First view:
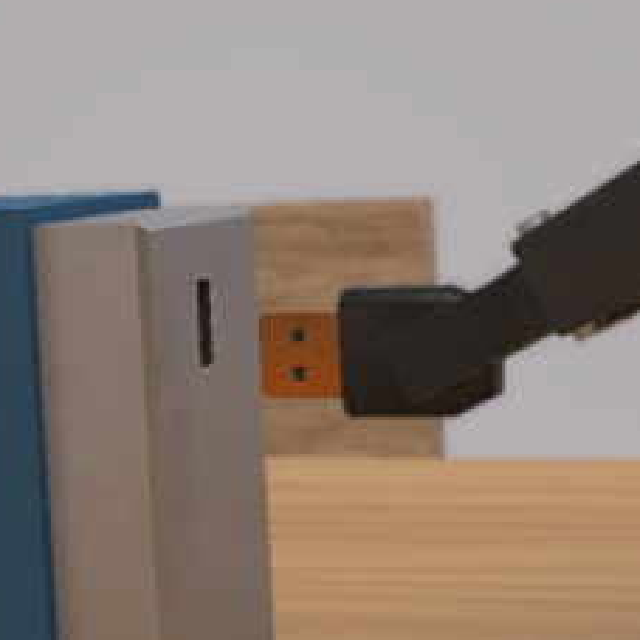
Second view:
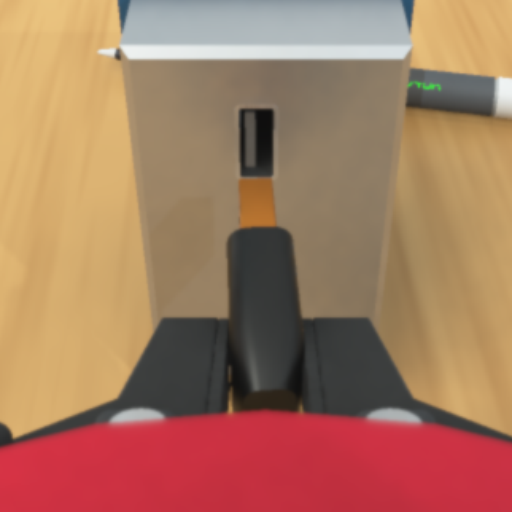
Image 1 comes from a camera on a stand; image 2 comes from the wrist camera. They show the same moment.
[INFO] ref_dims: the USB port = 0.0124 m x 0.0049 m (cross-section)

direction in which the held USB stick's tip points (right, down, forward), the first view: [-0.94, 0.01, 0.34]
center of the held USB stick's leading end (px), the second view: [255, 210]

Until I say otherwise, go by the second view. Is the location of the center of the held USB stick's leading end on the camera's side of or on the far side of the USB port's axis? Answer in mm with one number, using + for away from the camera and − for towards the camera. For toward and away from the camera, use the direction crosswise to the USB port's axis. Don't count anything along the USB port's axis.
4

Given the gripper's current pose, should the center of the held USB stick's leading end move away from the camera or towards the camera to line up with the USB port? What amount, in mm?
towards, 4 mm
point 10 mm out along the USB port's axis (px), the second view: [255, 190]
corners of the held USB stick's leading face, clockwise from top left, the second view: [238, 177], [272, 176], [271, 242], [239, 243]
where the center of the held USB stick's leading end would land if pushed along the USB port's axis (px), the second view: [256, 168]
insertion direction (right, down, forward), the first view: [-0.92, 0.01, 0.39]
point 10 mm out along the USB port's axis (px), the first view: [270, 321]
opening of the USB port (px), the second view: [256, 143]

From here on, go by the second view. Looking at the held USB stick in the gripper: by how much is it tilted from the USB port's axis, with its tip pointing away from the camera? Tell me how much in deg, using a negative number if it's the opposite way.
0
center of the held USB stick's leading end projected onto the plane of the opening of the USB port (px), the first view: [206, 354]
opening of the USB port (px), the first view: [204, 322]
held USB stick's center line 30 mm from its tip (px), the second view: [268, 398]
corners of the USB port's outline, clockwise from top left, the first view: [195, 280], [209, 277], [214, 364], [200, 368]
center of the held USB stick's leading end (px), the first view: [265, 353]

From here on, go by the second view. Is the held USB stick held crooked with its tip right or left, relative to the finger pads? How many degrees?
left, 3 deg
